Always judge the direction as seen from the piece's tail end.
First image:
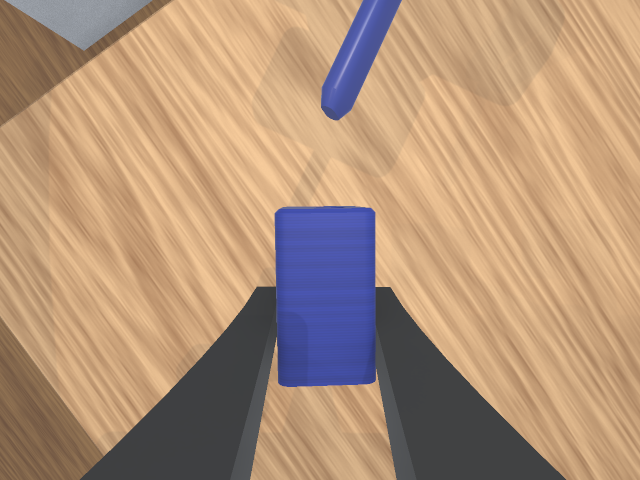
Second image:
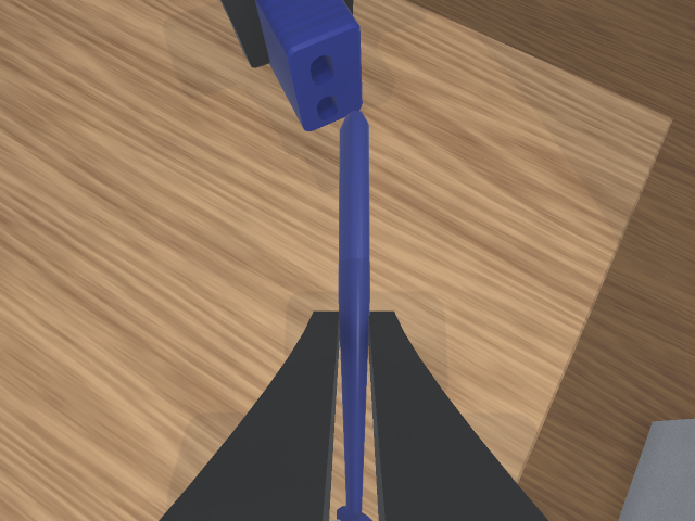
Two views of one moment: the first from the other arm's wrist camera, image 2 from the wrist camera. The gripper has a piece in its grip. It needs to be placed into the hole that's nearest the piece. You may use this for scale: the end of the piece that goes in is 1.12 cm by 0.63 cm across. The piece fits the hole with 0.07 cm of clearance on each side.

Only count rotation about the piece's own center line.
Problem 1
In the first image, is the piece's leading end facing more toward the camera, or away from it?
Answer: toward
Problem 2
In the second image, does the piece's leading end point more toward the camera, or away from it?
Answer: away
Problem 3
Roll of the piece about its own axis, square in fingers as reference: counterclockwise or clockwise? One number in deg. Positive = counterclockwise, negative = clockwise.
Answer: -30
